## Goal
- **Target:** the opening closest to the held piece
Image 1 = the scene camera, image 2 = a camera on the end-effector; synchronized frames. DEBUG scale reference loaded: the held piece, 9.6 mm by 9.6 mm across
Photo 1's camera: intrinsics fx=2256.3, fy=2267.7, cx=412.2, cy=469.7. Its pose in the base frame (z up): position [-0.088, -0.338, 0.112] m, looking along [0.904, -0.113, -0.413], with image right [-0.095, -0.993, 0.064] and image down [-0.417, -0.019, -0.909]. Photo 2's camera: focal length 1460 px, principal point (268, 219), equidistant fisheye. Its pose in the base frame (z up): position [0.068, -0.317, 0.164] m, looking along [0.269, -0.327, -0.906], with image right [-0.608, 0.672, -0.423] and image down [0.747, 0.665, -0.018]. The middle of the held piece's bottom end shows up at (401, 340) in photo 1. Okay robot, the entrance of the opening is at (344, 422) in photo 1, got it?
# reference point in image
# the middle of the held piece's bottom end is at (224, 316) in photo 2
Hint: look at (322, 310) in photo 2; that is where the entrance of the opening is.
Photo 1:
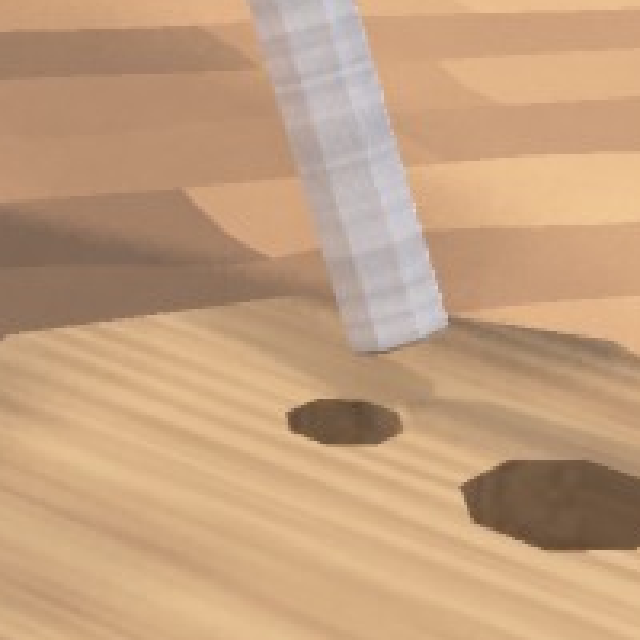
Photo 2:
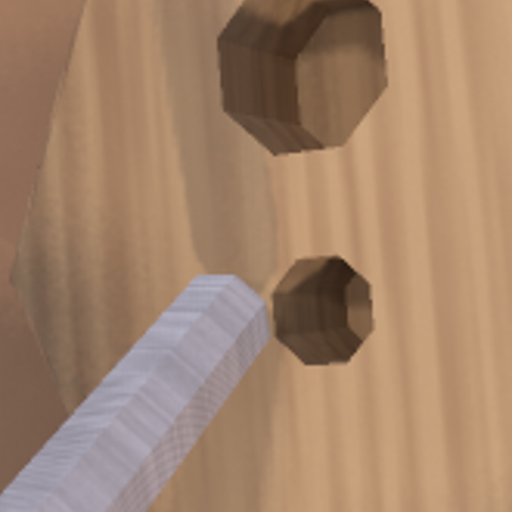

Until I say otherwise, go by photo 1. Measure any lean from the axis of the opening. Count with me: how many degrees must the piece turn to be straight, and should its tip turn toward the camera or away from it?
10 degrees, away from the camera.
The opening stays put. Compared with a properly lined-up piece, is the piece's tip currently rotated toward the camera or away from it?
The tip is rotated 10° toward the camera.
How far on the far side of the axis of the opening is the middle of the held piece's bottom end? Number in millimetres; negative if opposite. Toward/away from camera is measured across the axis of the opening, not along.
+6
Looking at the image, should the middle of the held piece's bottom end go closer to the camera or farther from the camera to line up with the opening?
Closer
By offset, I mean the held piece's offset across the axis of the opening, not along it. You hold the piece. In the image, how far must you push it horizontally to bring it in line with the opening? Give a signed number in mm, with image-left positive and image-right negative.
+5 mm
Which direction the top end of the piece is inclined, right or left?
It is inclined to the left.
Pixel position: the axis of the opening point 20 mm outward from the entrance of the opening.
(355, 224)
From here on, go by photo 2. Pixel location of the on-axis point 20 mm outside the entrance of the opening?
(236, 319)
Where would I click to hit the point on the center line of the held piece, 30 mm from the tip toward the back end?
(110, 459)
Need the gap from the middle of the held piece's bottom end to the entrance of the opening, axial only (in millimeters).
6 mm
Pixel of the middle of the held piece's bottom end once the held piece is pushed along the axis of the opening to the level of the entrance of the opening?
(251, 314)
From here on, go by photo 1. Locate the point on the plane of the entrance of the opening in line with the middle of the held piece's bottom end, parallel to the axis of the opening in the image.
(397, 399)
